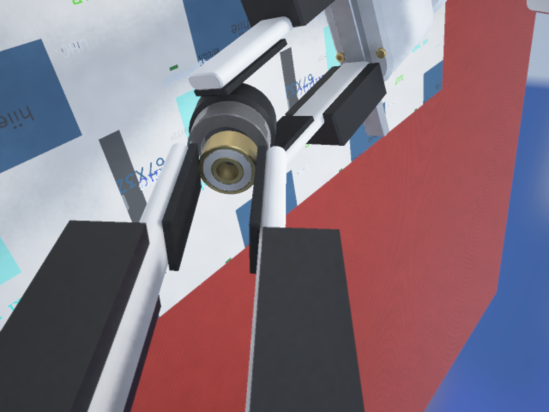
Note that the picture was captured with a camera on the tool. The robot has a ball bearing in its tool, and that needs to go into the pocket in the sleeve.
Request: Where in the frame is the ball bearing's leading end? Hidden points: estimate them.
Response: [231, 156]

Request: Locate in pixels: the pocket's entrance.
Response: [228, 151]

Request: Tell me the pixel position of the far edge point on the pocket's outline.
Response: [223, 173]

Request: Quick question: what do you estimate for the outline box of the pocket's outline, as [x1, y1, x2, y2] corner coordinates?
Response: [200, 127, 255, 174]

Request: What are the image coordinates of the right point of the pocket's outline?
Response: [254, 158]

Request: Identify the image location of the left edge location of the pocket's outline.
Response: [201, 145]

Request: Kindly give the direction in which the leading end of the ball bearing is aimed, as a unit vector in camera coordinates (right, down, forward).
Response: [0.06, -0.61, 0.79]

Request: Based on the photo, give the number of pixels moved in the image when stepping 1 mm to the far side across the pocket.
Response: 2.6

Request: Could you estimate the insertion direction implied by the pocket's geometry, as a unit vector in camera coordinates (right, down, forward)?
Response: [0.04, -0.59, 0.80]

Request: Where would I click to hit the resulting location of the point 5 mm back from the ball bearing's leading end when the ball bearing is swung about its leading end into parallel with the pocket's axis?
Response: [229, 164]

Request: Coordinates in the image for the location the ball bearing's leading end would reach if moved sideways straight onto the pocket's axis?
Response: [224, 165]

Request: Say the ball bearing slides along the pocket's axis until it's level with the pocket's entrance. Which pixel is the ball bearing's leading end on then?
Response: [234, 142]

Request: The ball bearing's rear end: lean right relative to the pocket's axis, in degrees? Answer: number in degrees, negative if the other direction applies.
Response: -1

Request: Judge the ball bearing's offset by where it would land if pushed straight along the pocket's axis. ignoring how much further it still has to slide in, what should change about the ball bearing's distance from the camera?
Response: make it farther

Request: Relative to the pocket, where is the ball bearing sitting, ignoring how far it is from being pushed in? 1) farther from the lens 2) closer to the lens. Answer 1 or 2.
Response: 2
